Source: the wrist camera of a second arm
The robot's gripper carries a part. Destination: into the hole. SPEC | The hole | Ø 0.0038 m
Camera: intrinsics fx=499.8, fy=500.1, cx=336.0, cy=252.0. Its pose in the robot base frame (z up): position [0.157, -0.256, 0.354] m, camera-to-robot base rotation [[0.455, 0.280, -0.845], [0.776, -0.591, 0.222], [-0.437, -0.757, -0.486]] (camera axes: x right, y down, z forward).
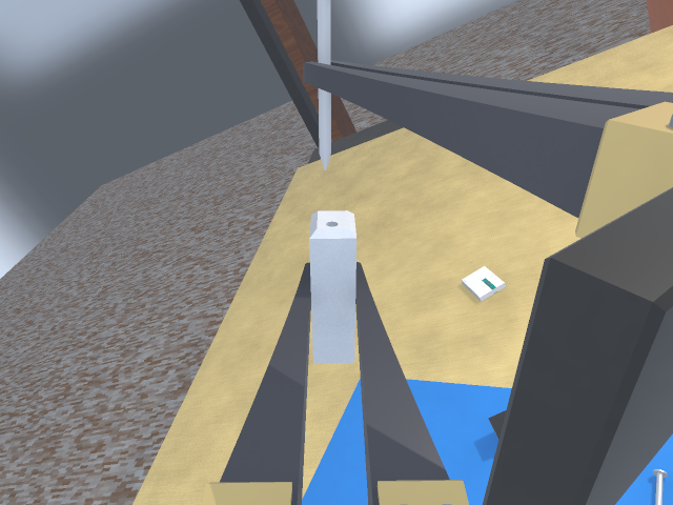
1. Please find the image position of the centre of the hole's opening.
(331, 224)

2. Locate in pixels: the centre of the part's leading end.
(325, 170)

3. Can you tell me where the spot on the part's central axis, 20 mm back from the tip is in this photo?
(324, 100)

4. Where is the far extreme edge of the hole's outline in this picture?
(331, 221)

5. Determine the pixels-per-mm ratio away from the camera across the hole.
1.3

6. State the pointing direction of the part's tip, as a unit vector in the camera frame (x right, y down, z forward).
[0.00, 0.89, 0.47]

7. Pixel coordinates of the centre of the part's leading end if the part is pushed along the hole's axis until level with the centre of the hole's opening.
(326, 227)

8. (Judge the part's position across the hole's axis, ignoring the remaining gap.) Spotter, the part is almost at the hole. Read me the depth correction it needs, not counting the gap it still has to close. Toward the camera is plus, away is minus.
-2.7 mm

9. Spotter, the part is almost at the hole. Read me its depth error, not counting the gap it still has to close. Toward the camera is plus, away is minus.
+2.7 mm

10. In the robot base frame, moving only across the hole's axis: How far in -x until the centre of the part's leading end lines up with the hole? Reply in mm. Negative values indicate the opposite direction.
1.5

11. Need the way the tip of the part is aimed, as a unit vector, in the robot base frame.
[-0.15, -0.42, -0.89]

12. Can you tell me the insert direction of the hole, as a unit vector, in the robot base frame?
[-0.15, -0.41, -0.90]

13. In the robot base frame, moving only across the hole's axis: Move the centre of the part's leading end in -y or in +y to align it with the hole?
+y
